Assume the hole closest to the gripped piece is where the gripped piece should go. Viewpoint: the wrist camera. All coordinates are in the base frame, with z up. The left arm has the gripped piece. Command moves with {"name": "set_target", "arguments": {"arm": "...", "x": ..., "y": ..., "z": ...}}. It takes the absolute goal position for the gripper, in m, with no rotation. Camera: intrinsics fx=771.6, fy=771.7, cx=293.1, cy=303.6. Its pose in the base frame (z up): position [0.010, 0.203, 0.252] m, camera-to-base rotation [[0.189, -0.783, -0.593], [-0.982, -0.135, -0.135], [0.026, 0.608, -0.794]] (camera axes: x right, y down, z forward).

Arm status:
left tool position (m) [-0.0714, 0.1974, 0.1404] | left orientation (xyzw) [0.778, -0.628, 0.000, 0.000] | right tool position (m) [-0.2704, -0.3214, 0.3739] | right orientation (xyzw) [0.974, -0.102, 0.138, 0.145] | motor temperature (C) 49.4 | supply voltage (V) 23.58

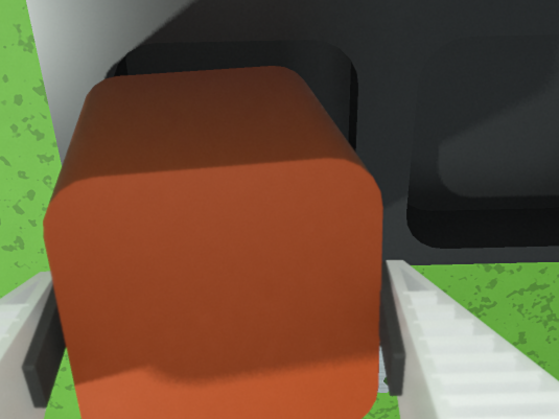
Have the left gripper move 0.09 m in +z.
{"name": "set_target", "arguments": {"arm": "left", "x": -0.0714, "y": 0.1974, "z": 0.2304}}
